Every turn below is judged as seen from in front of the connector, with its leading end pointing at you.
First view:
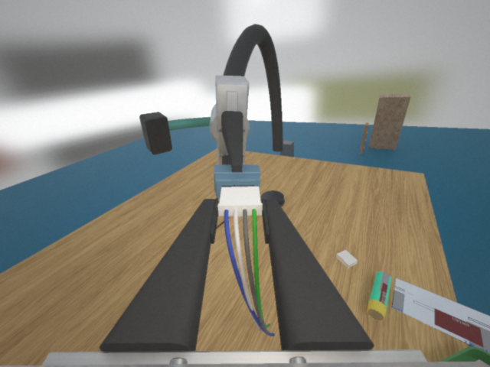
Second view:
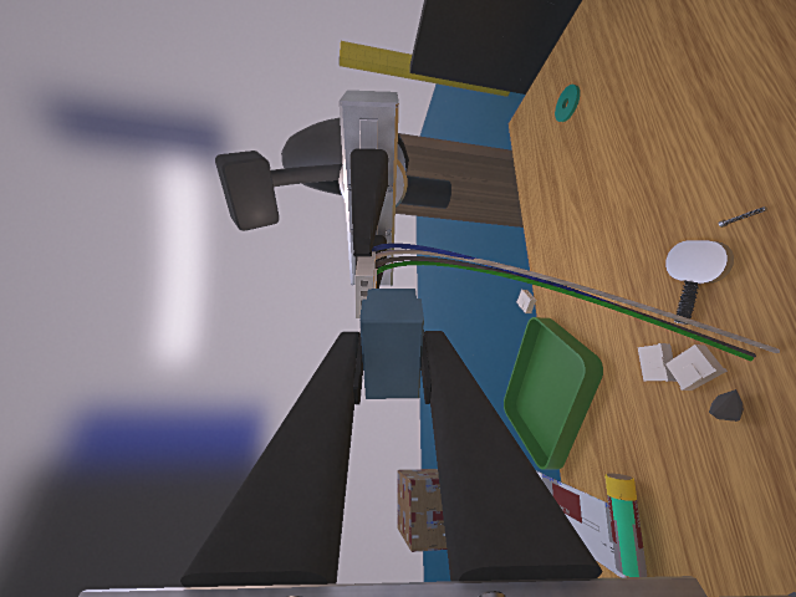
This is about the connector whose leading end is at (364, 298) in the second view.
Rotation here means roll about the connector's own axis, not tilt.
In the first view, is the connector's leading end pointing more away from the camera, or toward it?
away
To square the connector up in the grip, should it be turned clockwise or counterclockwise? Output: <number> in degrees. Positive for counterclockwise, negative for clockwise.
2
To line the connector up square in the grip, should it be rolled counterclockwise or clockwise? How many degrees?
counterclockwise, 2°
